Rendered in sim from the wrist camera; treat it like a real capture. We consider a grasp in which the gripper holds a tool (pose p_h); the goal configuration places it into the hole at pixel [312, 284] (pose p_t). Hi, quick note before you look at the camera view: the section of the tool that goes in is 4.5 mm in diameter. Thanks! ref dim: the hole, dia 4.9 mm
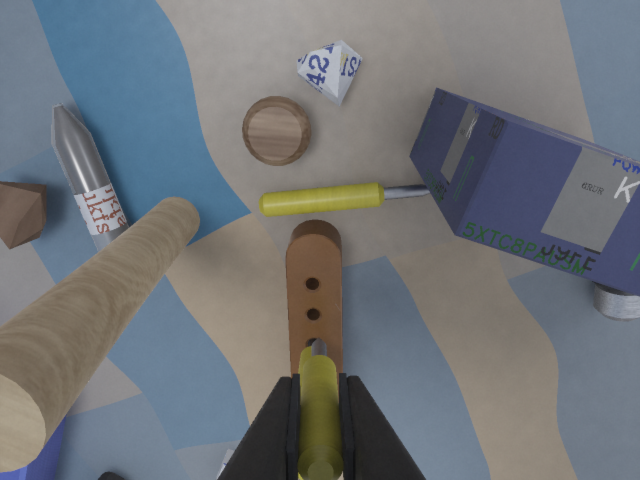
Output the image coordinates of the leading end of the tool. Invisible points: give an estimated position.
(318, 338)

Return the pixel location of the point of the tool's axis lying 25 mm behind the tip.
(319, 375)

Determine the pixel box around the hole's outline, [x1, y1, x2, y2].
[305, 278, 319, 291]

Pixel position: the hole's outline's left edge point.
(305, 284)

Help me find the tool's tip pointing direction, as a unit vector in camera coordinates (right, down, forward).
[-0.01, -0.21, 0.98]

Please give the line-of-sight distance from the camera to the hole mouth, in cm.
19.4 cm

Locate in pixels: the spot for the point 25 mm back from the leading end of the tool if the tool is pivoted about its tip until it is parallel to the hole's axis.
(314, 386)

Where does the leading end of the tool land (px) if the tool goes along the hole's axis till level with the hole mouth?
(322, 294)

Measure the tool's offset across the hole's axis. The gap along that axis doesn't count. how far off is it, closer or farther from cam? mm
farther, 3.4 mm

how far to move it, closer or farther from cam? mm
closer, 3.4 mm

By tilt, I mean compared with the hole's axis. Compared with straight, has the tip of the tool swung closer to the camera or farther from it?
farther

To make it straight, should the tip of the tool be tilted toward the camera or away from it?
The tip should be tilted 8.3° toward the camera.
